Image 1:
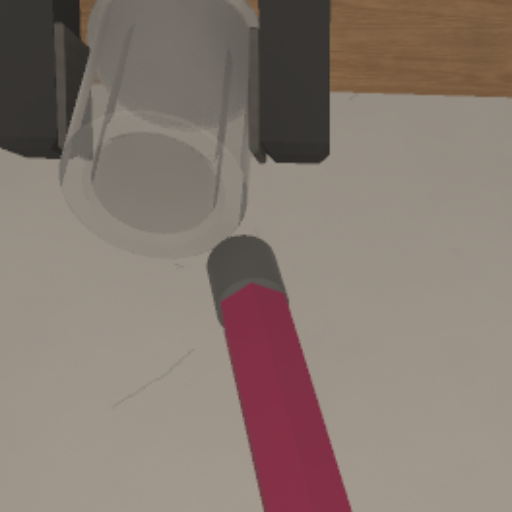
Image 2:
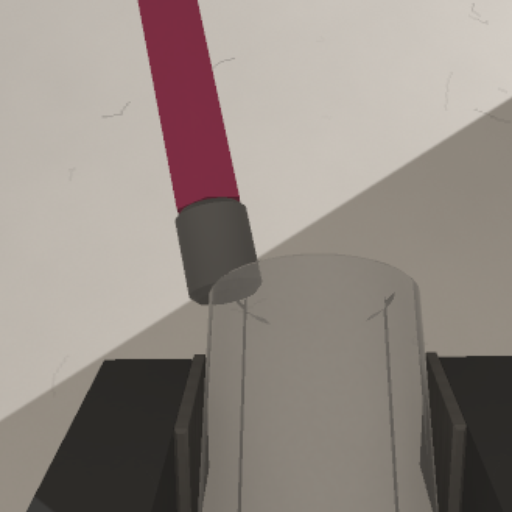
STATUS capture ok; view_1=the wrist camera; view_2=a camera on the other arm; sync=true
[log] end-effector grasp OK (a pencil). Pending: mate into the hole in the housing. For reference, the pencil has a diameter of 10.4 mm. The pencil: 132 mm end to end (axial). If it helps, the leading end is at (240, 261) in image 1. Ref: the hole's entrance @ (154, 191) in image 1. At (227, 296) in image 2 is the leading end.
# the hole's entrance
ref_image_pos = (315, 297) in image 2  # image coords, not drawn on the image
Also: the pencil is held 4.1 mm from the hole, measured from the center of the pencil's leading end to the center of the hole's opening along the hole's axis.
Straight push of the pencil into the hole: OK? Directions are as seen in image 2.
Not yet. Swing the pencil's tail end 13° right and 9° farther from the camera, pivoting on its leading end. Shift the pencil 11.7 mm right and 9.9 mm closer to the camera. Then slide it straight in.

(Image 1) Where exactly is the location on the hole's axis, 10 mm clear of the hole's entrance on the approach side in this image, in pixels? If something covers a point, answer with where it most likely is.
(145, 238)

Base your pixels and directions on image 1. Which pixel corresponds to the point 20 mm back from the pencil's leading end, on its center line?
(261, 342)

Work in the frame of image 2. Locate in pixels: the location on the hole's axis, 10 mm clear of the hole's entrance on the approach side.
(314, 227)

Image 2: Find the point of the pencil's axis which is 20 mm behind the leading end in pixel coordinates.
(201, 166)

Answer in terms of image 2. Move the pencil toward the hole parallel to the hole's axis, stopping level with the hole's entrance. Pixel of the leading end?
(226, 323)

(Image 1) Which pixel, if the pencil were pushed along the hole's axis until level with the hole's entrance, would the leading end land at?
(242, 243)

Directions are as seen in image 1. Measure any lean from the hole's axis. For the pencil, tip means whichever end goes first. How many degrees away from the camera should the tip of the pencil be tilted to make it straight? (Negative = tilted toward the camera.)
-12°
